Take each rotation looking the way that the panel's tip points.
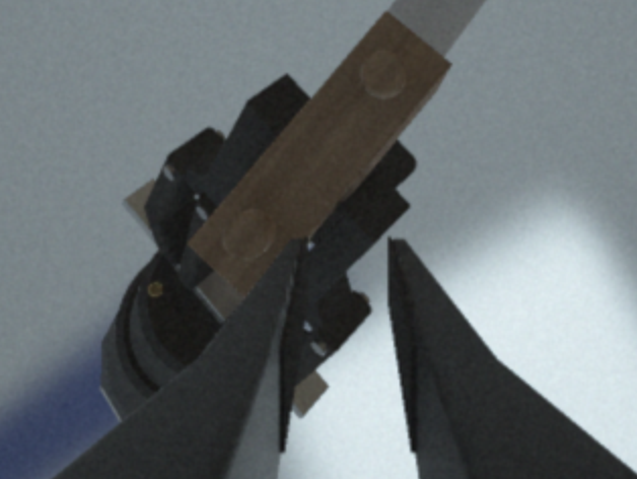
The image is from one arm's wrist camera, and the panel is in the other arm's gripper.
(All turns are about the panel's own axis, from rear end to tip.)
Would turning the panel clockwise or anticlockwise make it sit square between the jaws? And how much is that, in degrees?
anticlockwise, 6°
